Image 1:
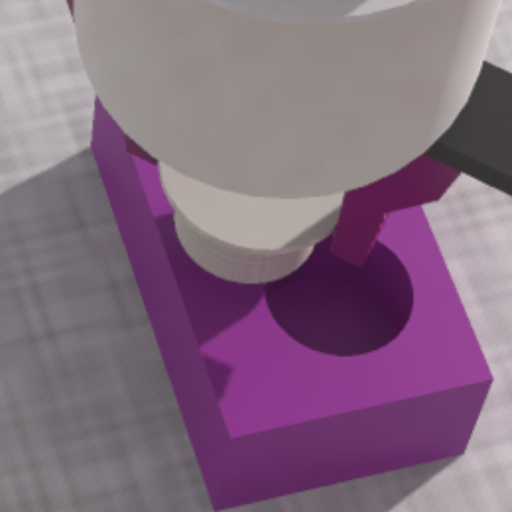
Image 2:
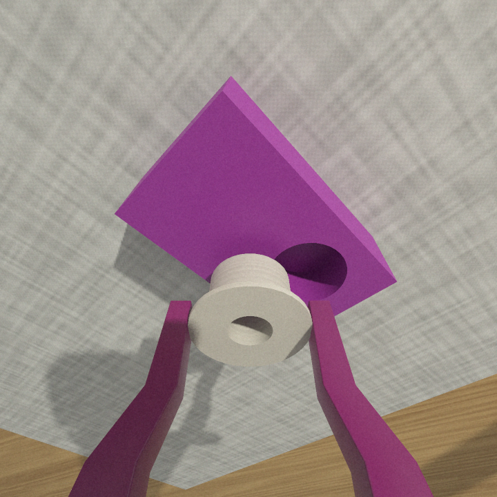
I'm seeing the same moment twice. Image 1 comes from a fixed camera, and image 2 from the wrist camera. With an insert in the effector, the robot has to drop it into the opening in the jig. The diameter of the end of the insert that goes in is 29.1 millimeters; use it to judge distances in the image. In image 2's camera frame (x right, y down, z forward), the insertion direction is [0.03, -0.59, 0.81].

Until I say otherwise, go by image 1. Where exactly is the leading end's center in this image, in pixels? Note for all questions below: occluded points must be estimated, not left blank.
[246, 221]
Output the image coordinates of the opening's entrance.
[338, 290]
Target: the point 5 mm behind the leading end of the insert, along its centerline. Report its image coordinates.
[249, 208]
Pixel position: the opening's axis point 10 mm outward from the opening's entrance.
[346, 264]
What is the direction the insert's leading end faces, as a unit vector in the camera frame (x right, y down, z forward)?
[-0.09, 0.51, 0.85]
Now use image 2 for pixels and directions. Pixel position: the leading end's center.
[249, 284]
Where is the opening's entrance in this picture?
[307, 274]
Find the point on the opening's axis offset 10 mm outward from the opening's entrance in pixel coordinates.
[310, 292]
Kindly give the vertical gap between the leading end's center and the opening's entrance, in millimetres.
7.0
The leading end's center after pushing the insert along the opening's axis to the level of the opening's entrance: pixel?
[250, 272]
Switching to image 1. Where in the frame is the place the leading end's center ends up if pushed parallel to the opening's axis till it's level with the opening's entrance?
[242, 240]
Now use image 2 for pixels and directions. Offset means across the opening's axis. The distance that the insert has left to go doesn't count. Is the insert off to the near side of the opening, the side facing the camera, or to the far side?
near
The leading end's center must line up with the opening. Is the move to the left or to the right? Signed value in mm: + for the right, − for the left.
22.1
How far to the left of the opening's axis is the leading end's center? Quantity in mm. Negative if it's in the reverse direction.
22.1
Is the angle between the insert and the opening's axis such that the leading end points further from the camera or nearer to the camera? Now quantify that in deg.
1 degree nearer
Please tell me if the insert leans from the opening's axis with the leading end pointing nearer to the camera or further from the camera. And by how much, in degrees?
1 degree nearer
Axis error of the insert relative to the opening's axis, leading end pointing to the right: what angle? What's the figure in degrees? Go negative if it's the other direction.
-1
